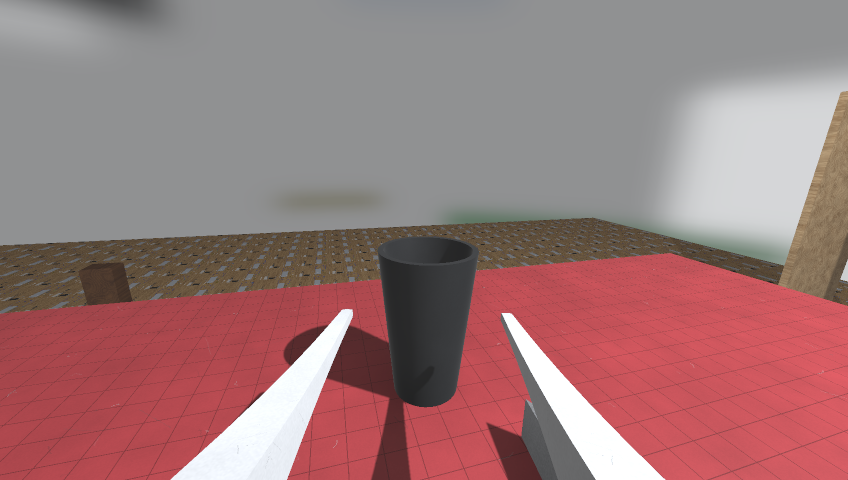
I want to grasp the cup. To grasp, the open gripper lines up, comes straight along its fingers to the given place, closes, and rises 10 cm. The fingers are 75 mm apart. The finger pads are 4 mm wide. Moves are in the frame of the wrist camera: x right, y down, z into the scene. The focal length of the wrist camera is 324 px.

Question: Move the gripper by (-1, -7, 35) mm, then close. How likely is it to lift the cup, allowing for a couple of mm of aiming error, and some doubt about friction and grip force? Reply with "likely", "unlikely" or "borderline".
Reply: likely

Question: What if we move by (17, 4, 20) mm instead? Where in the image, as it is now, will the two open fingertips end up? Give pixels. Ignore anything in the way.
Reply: (390, 310) and (522, 313)

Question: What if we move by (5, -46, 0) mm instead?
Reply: (362, 222) and (510, 225)

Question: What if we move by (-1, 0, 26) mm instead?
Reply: (361, 302) and (488, 305)

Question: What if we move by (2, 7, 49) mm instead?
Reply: (372, 306) and (486, 309)

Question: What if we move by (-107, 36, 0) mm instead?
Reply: (141, 382) and (288, 386)

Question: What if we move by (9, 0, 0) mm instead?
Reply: (370, 312) and (518, 315)

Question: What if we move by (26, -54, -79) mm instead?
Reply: (383, 175) and (671, 181)

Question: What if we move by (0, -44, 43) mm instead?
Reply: (367, 228) and (484, 231)
